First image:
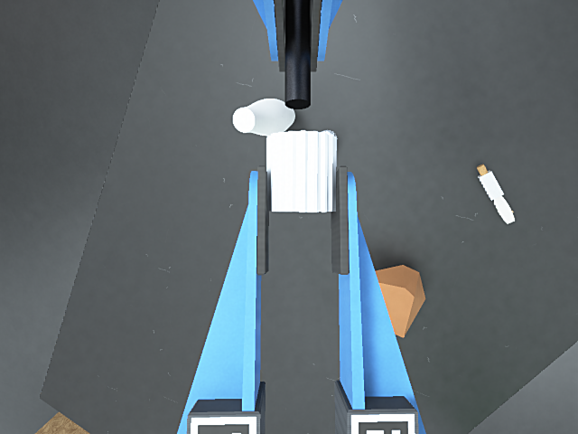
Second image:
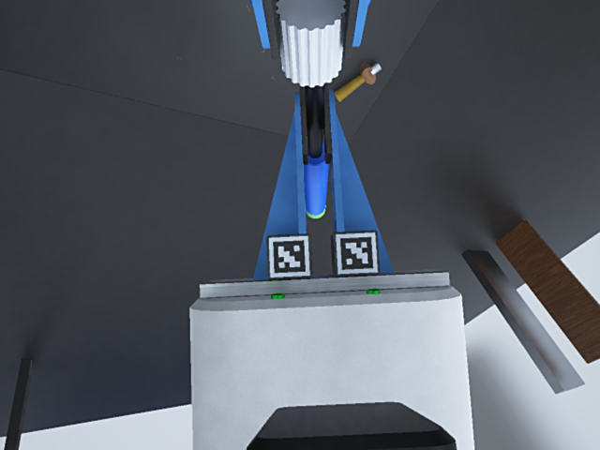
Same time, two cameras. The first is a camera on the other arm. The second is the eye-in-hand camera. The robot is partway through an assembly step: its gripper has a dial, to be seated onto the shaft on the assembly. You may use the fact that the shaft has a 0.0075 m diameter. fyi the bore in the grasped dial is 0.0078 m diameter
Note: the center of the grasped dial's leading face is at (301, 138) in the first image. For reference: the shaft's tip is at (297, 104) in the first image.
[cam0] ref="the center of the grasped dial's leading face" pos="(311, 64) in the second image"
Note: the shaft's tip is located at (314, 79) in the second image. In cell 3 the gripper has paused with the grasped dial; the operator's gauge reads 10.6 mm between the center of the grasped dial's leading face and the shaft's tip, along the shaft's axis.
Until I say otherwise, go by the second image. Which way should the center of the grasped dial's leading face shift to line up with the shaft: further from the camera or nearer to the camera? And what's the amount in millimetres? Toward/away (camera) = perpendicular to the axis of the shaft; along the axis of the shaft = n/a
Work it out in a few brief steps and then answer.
The second image: leading end at (311, 64), shaft at (314, 79)
The first image: leading end at (301, 138), shaft at (297, 104)
Let g be the gap along the axis, d the offset away from the second image's camera, and s the offset to the right in the second image
s ≈ -1.0 mm
In the second image it looks 4.8 mm out along the axis: 0.6 g + 0.8 d = 4.8
In the first image it looks 9.0 mm out along the axis: 0.92 g + 0.39 d - 0.02 s = 9.0
Solving: g = 10.6 mm, d = -1.9 mm
Final answer: 1.9 mm further
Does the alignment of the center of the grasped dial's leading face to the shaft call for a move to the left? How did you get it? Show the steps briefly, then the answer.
Leading end at (311, 64), shaft at (314, 79)
Gap along the axis ≈ 10.6 mm
Pushed straight on, it lands at (311, 84)
Its miss has a component of 2.9 px to the left
Scale that way ≈ 2.79 px/mm
Offset = 2.9 / 2.79 = 1.0 mm
Final answer: No
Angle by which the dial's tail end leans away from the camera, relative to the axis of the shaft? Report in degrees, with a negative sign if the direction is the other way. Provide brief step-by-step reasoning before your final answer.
Leading end at (311, 64)
20 mm back along its center line: (310, 7)
If it were straight, that would be at (310, 13)
The difference has a component of 7.3 px further from the camera
At about 2.93 px/mm, that's 7.3 / 2.93 = 2.5 mm
Its tail end leans asin(2.5 / 20) = 7° that way, so its leading end points nearer to the camera
Final answer: 7
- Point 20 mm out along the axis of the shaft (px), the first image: (297, 172)
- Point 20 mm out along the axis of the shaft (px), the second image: (314, 37)
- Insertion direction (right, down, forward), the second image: [0.02, 0.26, 0.97]
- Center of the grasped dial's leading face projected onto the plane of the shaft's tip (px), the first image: (301, 101)
